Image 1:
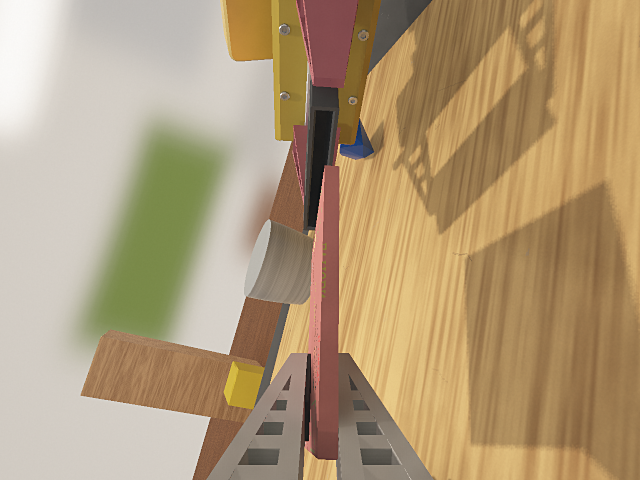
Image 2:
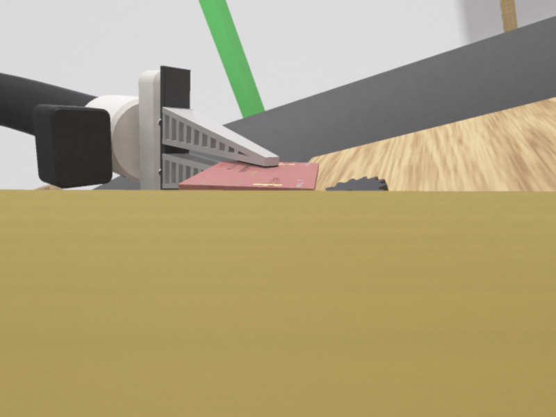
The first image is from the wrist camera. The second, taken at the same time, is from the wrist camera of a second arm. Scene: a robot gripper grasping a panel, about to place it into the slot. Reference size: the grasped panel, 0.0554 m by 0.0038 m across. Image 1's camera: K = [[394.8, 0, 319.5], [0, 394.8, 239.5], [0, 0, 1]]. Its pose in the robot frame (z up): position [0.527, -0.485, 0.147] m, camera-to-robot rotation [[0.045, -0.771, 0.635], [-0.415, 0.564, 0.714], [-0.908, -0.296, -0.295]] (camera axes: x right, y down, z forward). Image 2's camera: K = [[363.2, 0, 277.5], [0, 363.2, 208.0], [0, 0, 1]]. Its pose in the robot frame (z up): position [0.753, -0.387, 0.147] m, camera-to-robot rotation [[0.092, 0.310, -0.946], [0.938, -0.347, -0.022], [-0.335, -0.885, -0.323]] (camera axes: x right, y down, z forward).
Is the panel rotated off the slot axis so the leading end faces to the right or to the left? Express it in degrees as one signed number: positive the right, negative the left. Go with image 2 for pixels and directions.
-12

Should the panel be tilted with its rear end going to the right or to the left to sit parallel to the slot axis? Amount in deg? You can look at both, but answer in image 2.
Left, 12°

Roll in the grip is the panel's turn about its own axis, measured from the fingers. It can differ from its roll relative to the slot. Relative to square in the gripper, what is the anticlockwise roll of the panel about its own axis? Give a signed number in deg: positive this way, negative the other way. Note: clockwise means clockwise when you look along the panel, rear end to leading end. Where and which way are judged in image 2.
-4

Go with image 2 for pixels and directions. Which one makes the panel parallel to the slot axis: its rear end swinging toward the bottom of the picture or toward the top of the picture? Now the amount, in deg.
Down, 1°

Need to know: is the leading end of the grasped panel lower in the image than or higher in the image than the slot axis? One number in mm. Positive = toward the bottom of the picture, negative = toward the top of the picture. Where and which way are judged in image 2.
+1

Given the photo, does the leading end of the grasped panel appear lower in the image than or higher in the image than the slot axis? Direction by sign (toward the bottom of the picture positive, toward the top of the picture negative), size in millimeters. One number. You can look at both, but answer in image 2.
+1

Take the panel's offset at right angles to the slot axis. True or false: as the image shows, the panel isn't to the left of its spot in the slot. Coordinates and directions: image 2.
False
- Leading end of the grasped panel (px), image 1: (323, 218)
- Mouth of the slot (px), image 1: (318, 178)
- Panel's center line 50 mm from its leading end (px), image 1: (318, 385)
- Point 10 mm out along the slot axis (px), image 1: (318, 198)
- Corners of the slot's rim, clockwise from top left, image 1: (316, 111), (333, 112), (320, 228), (307, 227)
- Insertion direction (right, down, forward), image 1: [0.00, -0.79, 0.62]
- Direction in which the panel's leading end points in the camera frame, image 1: [0.03, -0.90, 0.44]
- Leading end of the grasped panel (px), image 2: (244, 190)
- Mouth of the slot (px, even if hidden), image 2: (265, 204)
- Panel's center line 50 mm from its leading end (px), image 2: (265, 169)
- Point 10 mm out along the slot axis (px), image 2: (264, 197)
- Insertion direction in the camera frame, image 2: [0.07, 0.26, -0.96]
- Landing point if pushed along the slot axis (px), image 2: (243, 207)
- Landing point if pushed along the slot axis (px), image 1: (322, 163)

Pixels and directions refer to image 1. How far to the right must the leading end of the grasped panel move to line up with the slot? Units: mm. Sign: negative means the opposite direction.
-1
